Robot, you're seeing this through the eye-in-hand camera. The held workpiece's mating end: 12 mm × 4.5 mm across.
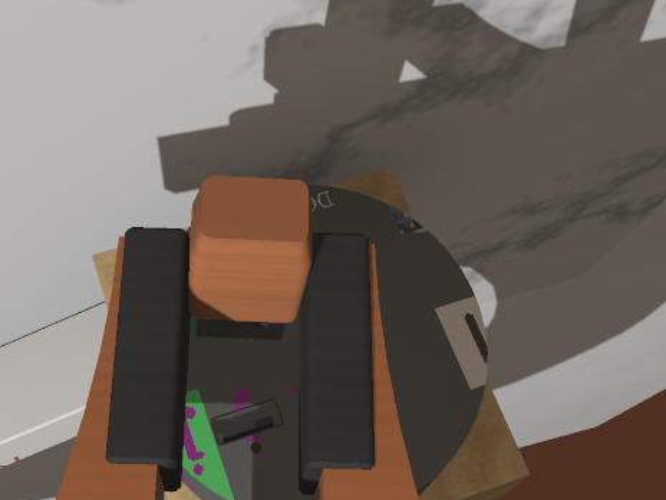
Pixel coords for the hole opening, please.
(247, 421)

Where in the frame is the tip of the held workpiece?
(239, 323)

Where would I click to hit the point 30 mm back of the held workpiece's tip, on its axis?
(252, 225)

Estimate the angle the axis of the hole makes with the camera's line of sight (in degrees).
15 deg

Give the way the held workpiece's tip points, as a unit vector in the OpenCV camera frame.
[-0.08, 0.44, 0.89]

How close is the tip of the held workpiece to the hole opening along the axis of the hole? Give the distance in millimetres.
52.1 mm

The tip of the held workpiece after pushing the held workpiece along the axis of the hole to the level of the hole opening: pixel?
(236, 422)

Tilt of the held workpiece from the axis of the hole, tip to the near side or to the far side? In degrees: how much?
near side, 1 deg

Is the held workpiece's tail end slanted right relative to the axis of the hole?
yes

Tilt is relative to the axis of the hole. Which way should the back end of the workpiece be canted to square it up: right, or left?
It should be canted left.

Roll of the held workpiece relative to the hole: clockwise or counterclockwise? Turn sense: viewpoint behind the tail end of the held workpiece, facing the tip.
clockwise

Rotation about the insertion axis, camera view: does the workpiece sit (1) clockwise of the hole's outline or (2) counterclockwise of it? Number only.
1
